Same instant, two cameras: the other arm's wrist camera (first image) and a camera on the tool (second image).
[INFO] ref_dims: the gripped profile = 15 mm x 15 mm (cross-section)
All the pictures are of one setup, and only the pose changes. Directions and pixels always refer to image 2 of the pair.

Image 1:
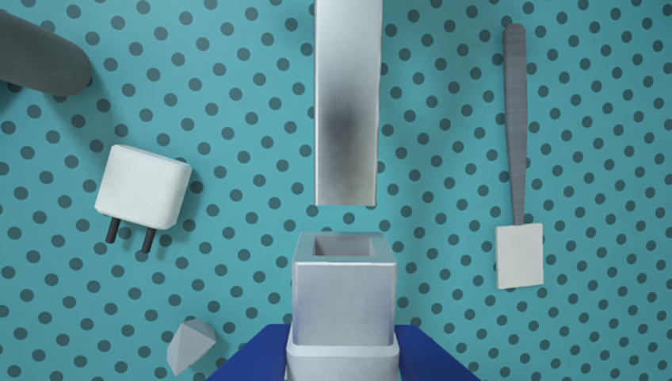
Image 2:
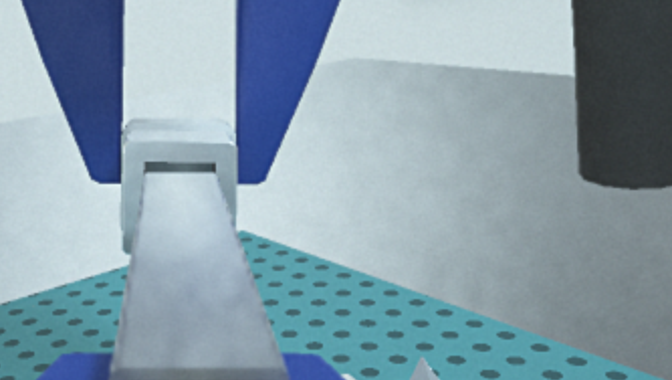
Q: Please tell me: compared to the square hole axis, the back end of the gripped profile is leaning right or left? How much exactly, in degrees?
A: 0°
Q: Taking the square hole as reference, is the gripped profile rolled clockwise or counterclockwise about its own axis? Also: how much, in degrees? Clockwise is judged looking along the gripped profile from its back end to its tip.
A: 0°
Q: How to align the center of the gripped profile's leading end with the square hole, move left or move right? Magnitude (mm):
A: 0.0 mm
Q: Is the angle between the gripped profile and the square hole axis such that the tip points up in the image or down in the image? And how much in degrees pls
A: 0°
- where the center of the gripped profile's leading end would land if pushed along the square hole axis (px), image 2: (179, 198)

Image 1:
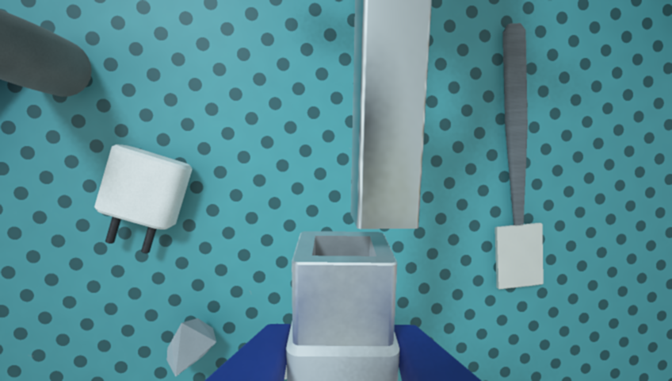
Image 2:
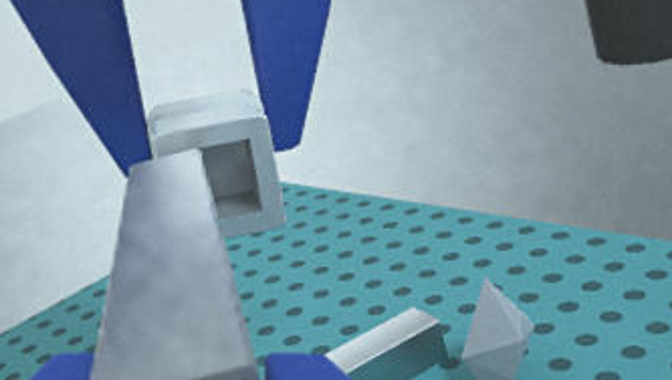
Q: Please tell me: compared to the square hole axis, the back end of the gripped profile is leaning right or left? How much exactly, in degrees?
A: 0°
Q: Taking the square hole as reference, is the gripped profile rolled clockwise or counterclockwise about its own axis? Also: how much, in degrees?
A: counterclockwise, 4°
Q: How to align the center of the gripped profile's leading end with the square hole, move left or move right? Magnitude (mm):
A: right, 10.0 mm
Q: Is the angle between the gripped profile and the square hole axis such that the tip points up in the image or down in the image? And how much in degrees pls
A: 0°
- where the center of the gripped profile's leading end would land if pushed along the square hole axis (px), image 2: (172, 184)

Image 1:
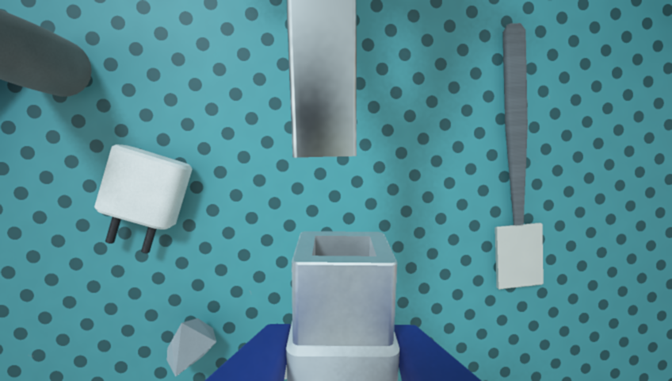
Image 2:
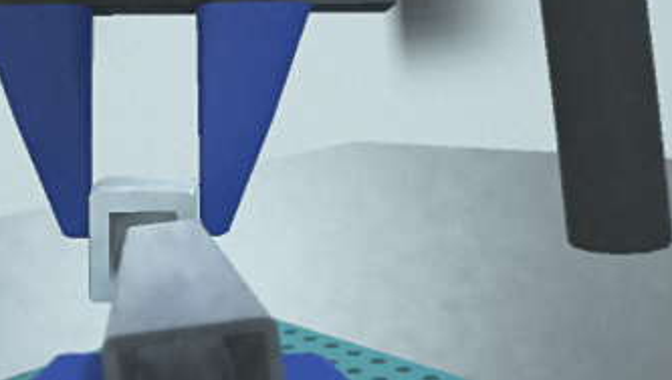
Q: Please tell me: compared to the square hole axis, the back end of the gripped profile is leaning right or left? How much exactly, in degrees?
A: right, 2°
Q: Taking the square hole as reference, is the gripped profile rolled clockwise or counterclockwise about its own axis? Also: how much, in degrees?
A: counterclockwise, 6°
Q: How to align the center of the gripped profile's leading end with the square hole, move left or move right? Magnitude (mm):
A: left, 5.5 mm
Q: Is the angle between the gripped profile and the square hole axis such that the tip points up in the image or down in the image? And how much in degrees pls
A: down, 1°
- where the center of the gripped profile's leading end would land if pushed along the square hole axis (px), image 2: (167, 244)
